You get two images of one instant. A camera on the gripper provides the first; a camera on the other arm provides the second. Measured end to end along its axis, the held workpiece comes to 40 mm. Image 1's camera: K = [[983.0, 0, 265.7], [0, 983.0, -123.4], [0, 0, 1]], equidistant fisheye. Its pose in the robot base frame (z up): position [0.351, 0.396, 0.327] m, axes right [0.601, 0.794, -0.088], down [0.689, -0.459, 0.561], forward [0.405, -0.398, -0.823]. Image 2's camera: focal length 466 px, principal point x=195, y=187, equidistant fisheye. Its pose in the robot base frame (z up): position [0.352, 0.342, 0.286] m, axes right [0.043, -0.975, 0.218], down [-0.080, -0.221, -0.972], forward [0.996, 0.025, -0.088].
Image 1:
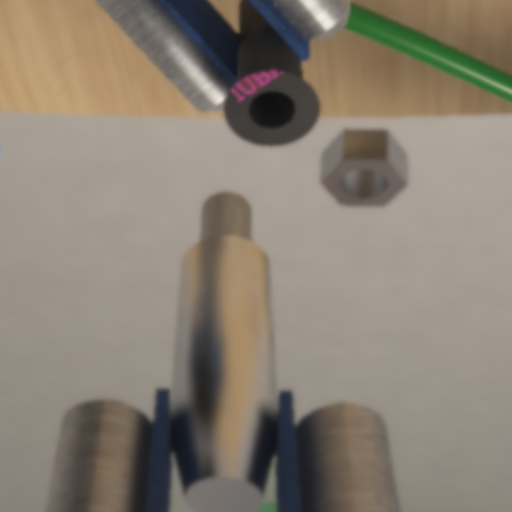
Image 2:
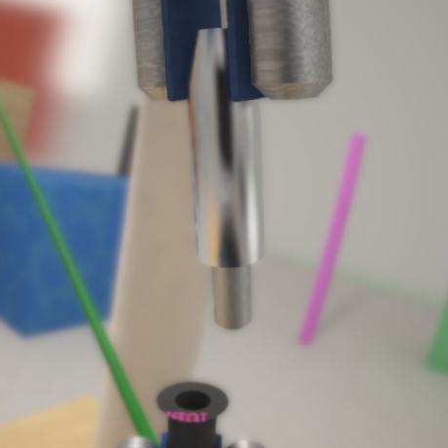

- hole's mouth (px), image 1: x=272, y=109
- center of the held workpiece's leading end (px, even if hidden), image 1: x=226, y=207
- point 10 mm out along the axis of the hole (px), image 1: x=274, y=163
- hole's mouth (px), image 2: x=192, y=400
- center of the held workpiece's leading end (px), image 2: x=233, y=323
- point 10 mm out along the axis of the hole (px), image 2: x=194, y=346
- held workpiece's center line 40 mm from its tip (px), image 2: x=219, y=31
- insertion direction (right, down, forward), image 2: [-0.02, 0.99, 0.15]
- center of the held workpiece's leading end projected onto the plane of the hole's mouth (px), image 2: x=228, y=406
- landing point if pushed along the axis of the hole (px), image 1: x=227, y=124

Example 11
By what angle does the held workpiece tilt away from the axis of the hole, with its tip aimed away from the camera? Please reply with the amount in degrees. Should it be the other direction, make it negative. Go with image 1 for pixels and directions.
7

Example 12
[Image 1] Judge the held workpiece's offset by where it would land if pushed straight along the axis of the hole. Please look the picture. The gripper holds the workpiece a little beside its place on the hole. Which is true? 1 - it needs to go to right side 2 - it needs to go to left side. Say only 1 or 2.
1

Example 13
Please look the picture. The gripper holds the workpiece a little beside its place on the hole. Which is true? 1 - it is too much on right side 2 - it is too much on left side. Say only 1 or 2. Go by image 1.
2

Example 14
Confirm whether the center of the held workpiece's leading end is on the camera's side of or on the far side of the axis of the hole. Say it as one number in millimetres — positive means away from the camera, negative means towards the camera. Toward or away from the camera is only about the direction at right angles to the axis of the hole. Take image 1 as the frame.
2

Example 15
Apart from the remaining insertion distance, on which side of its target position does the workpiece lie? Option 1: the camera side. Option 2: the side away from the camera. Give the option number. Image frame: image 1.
2

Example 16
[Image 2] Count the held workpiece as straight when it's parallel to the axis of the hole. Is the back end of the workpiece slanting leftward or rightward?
It slants leftward.

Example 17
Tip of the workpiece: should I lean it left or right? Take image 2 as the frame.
Left.

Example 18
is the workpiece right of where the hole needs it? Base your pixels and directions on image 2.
yes

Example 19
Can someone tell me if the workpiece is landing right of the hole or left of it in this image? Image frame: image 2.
It's landing right of it.
